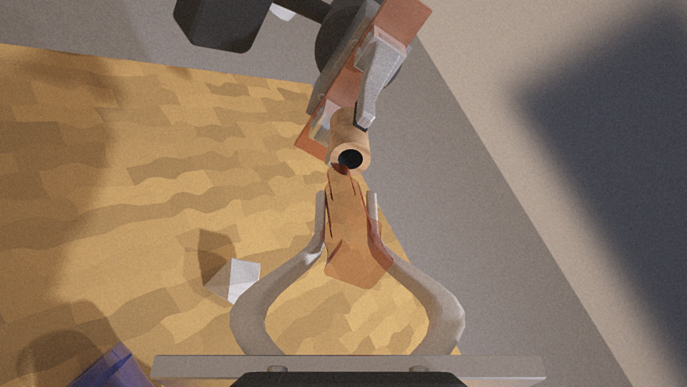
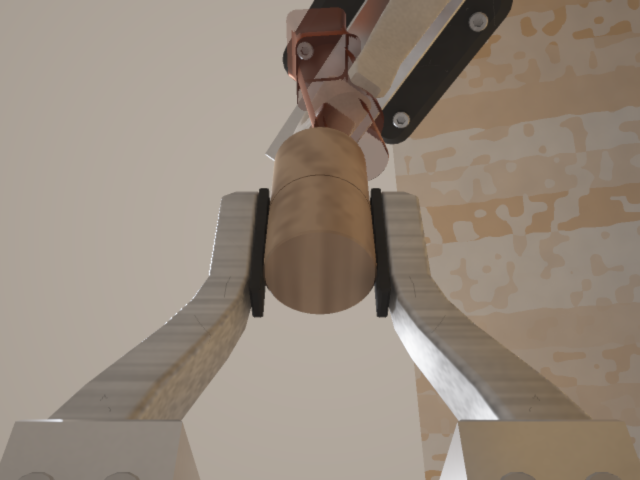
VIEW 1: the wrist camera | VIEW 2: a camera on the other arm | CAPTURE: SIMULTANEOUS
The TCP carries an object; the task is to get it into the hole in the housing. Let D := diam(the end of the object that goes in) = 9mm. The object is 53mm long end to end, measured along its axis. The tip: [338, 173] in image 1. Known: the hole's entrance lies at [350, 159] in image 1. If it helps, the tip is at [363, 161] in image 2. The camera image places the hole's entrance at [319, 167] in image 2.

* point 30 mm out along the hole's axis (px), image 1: [354, 212]
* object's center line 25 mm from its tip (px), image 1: [346, 209]
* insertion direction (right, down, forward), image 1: [-0.02, -0.65, 0.76]
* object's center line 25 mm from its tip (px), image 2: [337, 97]
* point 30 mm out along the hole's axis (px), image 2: [319, 90]
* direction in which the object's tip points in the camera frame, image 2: [0.16, 0.61, -0.77]
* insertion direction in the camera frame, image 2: [0.00, 0.63, -0.78]
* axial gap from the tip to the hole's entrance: 1 mm
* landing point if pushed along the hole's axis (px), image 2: [364, 163]
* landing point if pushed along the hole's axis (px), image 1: [338, 172]

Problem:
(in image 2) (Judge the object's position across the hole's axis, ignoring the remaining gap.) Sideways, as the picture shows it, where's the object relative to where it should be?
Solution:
Too far right

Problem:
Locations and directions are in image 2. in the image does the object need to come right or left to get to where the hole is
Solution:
left

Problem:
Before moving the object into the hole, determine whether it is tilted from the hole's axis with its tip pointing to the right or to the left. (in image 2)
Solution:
right

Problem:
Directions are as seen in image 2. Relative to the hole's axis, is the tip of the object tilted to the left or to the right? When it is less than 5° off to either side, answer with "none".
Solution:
right

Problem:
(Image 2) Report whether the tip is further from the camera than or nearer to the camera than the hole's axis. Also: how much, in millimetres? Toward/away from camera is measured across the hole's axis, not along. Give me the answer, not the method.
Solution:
0 mm

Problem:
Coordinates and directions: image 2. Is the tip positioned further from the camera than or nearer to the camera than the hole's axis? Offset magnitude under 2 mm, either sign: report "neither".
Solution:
neither

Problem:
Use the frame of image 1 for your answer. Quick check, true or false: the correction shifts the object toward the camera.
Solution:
True

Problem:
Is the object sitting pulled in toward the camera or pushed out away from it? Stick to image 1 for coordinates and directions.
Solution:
Pushed out away from the camera, 6 mm.
